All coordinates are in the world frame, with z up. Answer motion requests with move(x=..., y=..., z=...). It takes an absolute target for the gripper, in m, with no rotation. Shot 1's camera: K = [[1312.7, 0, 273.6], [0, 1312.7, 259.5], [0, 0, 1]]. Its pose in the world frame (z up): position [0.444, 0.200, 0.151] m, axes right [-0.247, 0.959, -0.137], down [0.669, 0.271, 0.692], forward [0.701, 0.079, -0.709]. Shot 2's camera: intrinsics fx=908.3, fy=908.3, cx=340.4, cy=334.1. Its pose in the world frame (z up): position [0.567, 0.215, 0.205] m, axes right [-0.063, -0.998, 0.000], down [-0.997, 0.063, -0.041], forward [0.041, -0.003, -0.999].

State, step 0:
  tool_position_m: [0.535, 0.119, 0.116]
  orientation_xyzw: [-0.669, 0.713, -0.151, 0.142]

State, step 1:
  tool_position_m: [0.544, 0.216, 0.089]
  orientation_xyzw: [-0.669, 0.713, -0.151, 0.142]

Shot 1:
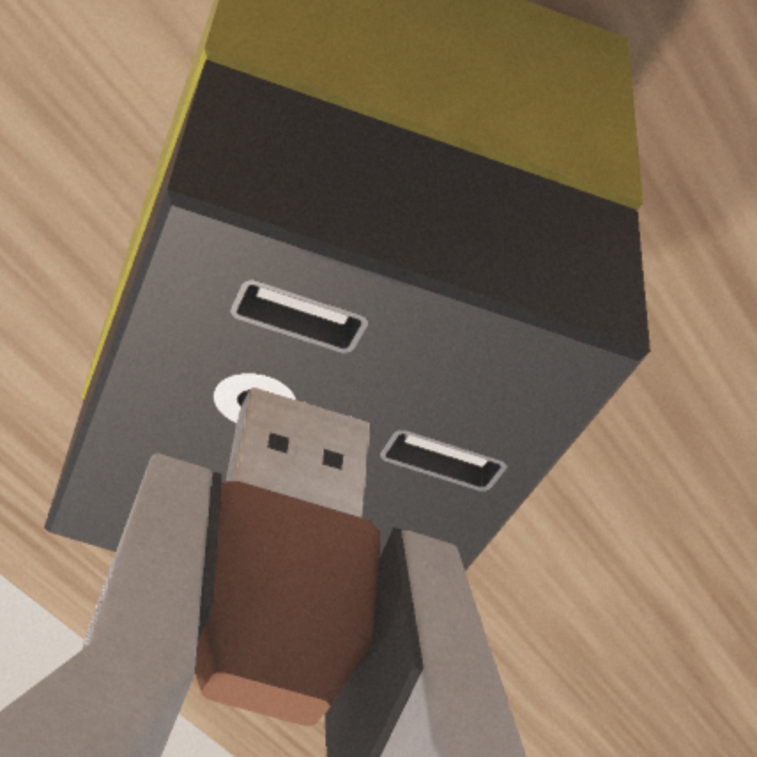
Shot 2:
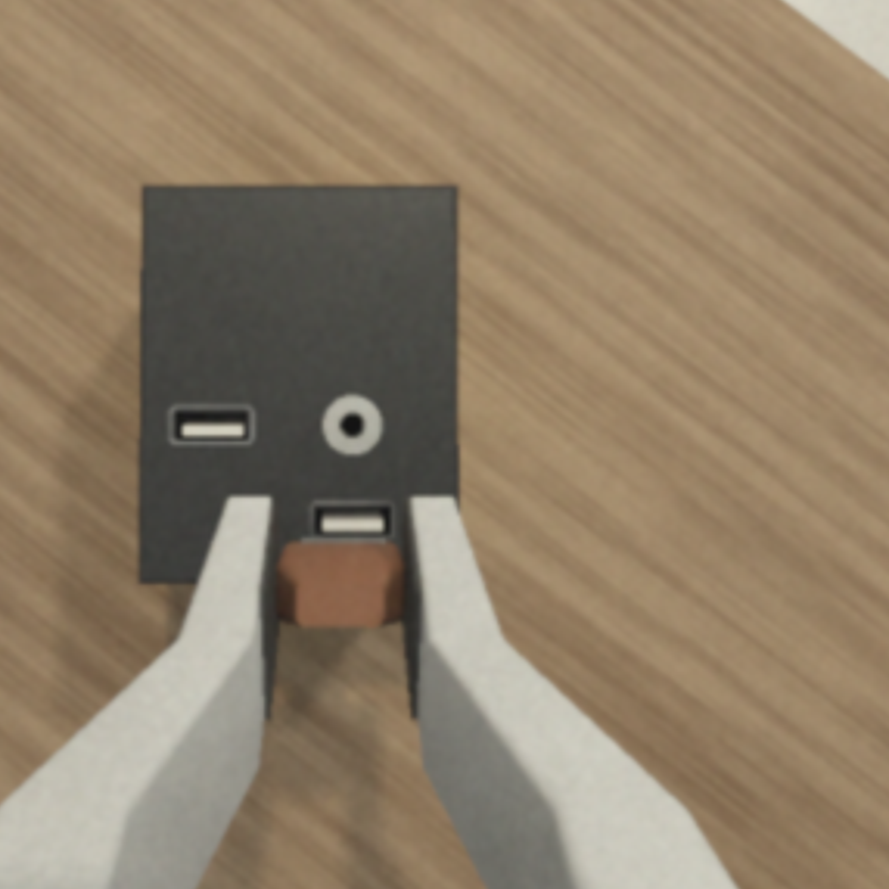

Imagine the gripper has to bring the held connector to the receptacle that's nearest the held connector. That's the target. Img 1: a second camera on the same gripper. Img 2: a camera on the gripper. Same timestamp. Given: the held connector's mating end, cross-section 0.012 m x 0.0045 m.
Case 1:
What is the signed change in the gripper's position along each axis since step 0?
[0.009, 0.097, -0.027]
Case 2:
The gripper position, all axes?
[0.544, 0.216, 0.089]
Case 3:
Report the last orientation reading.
[-0.669, 0.713, -0.151, 0.142]
